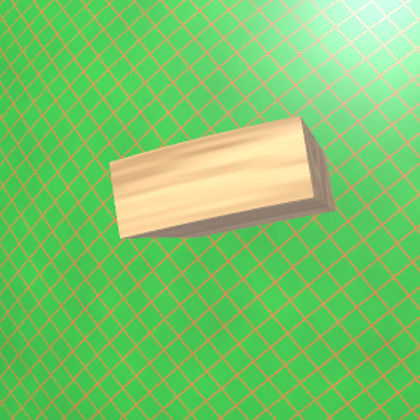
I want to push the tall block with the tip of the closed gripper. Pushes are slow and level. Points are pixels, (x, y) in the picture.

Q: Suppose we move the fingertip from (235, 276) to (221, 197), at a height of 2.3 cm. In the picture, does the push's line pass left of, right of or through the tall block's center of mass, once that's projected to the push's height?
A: Left of it

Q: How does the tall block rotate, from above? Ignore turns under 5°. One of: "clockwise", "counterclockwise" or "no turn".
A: clockwise
